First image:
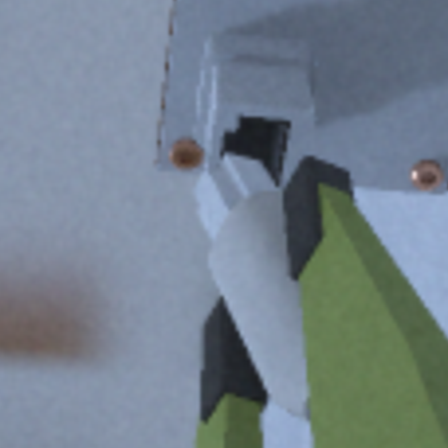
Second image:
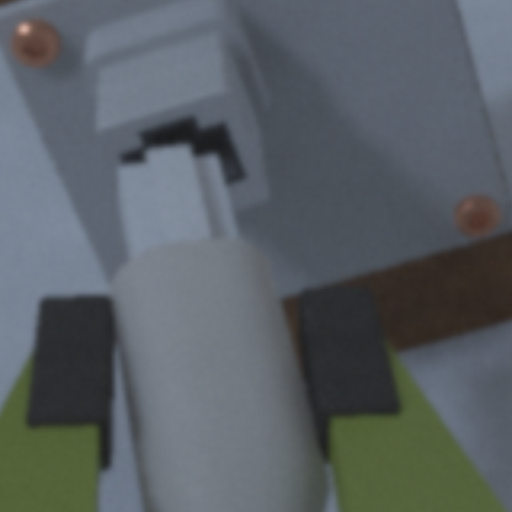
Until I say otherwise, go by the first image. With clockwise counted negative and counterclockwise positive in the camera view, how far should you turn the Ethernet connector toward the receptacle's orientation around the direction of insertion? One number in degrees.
+18°

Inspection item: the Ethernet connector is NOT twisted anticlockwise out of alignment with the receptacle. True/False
True

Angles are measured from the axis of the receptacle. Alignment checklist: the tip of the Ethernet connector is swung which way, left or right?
left

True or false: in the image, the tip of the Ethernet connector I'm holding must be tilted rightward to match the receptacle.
True

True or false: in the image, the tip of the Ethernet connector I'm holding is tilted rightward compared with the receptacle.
False

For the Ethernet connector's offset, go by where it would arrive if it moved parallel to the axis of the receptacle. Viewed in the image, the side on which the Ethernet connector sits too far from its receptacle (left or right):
Left

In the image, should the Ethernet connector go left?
No

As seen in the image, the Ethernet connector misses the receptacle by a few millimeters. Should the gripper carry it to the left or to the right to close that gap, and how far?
To the right, 6 mm
